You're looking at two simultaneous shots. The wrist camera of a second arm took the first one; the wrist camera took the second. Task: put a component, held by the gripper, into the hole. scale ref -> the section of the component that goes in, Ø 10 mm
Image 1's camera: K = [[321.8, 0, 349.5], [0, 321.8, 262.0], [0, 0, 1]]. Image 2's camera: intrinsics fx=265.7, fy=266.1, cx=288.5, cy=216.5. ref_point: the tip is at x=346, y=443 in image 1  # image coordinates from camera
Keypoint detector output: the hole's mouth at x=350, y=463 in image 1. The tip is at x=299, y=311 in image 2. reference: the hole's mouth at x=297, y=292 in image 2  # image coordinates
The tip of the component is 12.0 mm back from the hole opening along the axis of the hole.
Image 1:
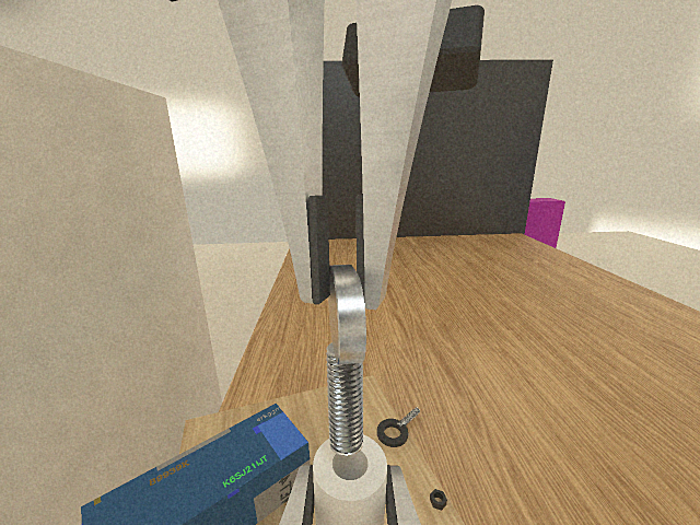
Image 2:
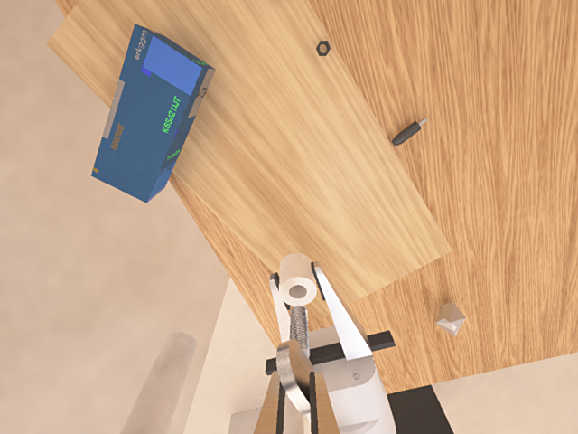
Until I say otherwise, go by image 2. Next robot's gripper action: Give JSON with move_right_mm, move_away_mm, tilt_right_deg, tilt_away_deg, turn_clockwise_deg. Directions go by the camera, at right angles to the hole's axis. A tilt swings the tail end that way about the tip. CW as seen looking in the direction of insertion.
{"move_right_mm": 0.1, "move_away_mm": -3.7, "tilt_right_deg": 3, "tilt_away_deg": 7, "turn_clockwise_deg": 0}
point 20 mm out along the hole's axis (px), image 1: x=350, y=411
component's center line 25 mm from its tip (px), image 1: x=344, y=364
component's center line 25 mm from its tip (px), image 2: x=299, y=346
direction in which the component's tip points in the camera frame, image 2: [0.04, -0.35, 0.94]
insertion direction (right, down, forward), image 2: [-0.02, -0.45, 0.89]
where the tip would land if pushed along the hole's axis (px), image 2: x=298, y=296
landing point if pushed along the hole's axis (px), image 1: x=346, y=474
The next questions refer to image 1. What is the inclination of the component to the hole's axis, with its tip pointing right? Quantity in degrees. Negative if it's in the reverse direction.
1
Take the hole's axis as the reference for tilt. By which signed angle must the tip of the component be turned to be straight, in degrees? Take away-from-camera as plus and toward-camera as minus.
+7°
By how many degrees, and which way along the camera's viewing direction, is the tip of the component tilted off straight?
7° toward the camera
